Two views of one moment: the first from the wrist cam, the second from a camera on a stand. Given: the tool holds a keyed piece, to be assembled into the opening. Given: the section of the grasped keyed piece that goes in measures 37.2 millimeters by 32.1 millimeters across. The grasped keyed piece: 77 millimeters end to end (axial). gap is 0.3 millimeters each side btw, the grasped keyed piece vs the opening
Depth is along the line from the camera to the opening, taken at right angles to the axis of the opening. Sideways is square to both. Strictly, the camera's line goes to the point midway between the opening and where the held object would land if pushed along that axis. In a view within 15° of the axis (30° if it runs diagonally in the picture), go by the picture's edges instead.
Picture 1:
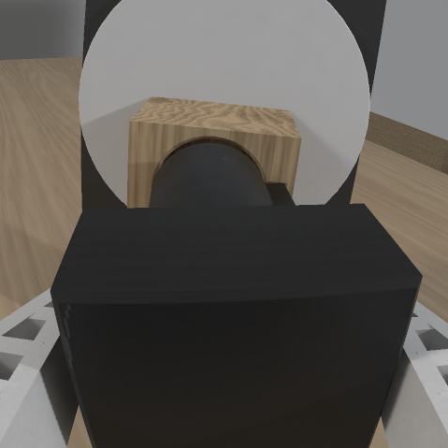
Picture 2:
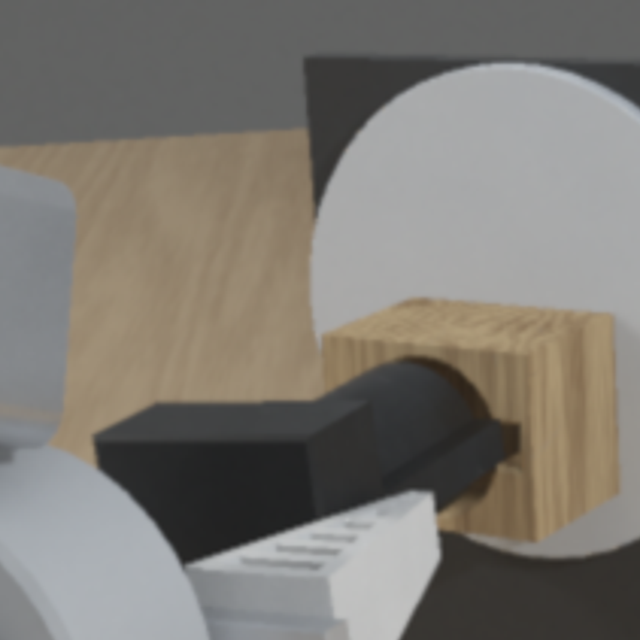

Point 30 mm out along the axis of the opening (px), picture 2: [343, 478]
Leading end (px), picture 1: [208, 196]
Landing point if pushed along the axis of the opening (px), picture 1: [209, 187]
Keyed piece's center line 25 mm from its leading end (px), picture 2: [352, 473]
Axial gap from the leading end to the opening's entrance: 6.3 mm
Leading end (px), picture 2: [409, 437]

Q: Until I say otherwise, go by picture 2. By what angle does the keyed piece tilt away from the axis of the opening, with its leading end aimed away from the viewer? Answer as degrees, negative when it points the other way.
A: +5.9

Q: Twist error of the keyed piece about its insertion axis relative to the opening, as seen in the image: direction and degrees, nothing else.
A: counterclockwise 4.3°

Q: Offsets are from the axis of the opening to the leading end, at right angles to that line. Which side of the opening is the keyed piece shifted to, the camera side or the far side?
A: The camera side, 0.8 mm.

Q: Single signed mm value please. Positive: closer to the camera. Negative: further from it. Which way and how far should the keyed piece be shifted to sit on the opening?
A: -0.8
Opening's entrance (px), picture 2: [426, 437]

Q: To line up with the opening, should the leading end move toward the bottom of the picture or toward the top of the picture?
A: Down

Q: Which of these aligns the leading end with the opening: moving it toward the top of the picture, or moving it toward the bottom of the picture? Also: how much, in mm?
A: Down, 1.5 mm
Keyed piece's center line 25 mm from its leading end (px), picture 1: [213, 239]
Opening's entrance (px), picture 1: [209, 192]
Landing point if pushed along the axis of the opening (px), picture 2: [426, 429]
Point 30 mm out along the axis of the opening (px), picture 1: [201, 242]
